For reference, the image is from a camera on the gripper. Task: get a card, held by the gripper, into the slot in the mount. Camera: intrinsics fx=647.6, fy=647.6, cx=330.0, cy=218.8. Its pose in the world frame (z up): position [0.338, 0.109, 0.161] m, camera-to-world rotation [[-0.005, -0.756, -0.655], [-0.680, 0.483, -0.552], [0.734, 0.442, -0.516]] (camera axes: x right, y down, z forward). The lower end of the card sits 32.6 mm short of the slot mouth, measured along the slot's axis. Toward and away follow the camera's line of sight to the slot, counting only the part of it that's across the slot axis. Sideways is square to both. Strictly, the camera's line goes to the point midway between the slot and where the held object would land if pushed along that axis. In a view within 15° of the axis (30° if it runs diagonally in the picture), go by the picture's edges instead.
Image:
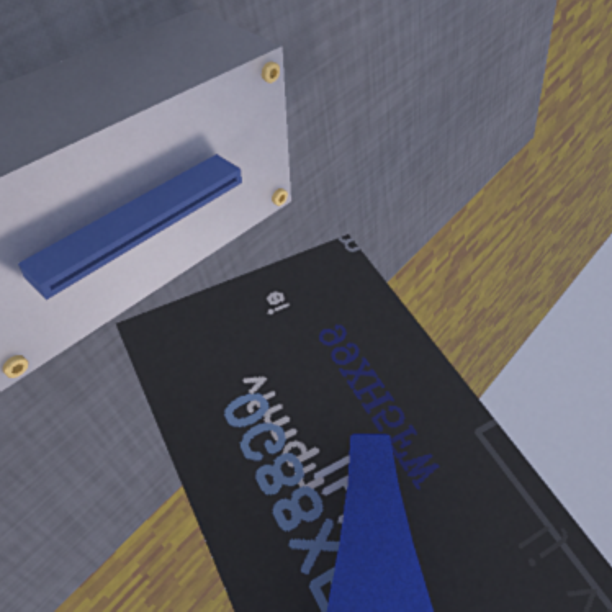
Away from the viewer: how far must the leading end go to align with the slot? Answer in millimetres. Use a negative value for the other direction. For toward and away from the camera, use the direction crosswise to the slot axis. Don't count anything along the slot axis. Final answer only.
4.4
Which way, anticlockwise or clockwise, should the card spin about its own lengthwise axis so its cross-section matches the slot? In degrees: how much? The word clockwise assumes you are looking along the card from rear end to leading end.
0 degrees
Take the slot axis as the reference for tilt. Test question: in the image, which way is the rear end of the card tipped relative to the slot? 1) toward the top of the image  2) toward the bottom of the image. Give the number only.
2
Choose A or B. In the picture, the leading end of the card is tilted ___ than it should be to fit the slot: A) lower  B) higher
B
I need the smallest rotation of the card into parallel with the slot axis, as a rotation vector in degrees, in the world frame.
[17, 6, 0]
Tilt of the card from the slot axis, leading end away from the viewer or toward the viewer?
Away
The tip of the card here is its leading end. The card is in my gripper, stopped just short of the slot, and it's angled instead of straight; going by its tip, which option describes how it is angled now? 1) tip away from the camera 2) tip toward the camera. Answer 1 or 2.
1
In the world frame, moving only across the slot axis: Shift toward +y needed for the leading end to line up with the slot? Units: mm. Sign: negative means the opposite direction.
0.8
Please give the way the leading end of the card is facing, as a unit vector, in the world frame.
[0.10, -0.29, -0.95]
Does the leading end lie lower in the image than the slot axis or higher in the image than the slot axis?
Higher
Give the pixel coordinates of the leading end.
(240, 276)
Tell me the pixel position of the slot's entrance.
(152, 228)
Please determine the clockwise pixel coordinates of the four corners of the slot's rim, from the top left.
(53, 284), (233, 178), (234, 182), (55, 288)
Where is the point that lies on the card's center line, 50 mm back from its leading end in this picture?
(363, 479)
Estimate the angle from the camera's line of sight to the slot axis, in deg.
47 degrees
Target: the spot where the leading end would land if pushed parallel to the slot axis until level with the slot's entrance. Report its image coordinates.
(150, 210)
